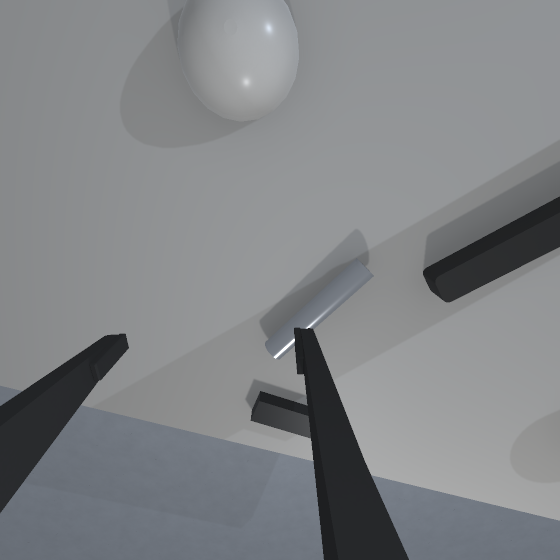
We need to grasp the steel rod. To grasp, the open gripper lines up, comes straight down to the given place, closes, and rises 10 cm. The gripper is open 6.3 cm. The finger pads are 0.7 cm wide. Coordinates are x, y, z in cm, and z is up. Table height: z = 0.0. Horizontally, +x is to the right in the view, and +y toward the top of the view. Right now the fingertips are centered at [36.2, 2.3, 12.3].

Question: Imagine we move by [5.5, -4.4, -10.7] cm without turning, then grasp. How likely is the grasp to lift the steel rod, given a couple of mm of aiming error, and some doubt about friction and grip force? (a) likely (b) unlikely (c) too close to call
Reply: b

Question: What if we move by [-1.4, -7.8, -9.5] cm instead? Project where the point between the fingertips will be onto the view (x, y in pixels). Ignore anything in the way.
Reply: [227, 362]

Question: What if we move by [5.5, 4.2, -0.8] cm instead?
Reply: [362, 222]
